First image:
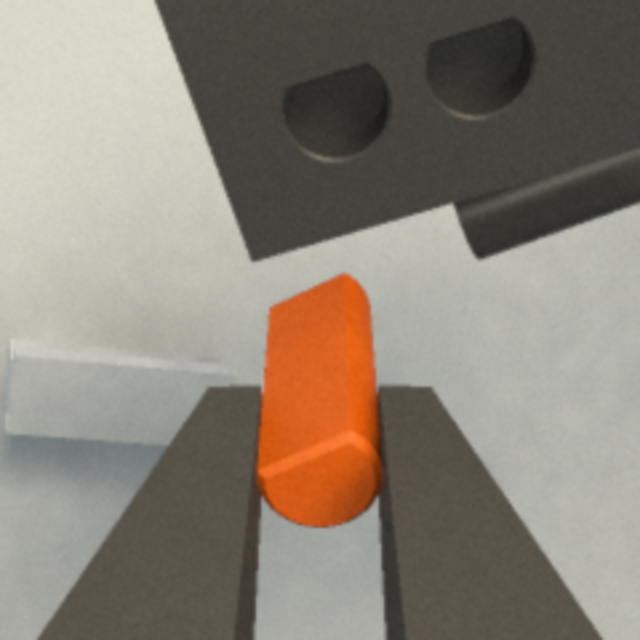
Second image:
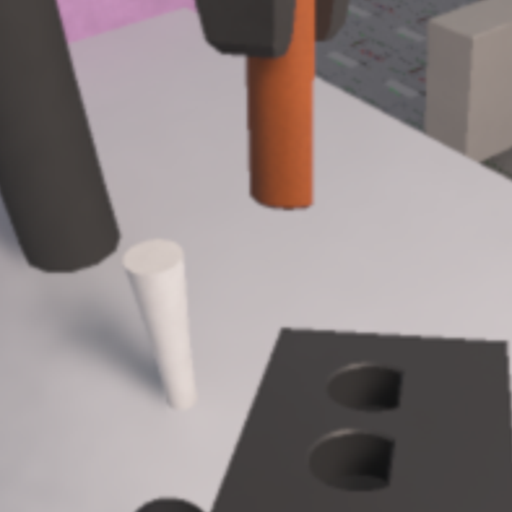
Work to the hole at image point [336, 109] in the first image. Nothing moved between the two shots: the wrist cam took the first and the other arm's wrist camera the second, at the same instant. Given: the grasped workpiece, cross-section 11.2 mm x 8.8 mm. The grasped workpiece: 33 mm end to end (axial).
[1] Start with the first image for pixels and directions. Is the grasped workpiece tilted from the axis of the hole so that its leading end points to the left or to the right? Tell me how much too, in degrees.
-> Right, 1.7°

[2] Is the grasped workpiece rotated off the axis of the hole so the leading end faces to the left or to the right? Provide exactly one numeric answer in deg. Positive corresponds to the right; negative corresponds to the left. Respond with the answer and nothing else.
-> +1.7

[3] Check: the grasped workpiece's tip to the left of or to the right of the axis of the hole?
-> Left

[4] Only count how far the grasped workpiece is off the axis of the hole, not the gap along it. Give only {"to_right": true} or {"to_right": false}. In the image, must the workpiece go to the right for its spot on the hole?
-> {"to_right": true}

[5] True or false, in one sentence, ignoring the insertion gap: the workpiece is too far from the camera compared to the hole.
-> True, it is too far from the camera.

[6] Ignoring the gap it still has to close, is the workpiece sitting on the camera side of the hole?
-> No

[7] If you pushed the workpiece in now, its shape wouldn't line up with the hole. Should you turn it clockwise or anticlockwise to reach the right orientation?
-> Turn it clockwise.

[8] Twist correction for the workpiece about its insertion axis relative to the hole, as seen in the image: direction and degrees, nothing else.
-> clockwise 10.2°

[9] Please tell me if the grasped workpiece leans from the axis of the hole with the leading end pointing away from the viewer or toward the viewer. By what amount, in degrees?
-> Away, 0.2°

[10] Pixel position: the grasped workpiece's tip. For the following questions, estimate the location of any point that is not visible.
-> (320, 310)

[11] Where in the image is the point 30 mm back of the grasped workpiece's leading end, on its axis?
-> (320, 463)

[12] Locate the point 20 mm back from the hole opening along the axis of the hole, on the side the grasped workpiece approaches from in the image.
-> (344, 170)

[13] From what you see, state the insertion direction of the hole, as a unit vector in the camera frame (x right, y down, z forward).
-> [-0.03, -0.52, 0.85]

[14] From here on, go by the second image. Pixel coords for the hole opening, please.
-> (371, 386)

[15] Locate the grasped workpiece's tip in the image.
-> (289, 198)

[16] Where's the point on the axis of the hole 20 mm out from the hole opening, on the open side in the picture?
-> (374, 259)

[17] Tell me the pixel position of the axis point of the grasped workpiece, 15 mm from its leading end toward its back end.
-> (288, 89)

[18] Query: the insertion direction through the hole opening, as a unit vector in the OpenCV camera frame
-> [0.01, 0.88, 0.48]

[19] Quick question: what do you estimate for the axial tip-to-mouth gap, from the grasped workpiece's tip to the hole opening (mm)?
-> 25.6 mm

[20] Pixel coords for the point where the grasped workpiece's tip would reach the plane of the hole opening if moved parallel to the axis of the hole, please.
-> (293, 357)

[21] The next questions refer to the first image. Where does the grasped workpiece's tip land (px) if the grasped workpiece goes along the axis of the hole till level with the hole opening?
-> (314, 216)

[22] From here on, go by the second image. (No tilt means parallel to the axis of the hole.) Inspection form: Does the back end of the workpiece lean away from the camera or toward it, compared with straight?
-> The back end leans 1.5° away from the camera.

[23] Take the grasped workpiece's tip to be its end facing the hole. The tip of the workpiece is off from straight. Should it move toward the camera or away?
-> away
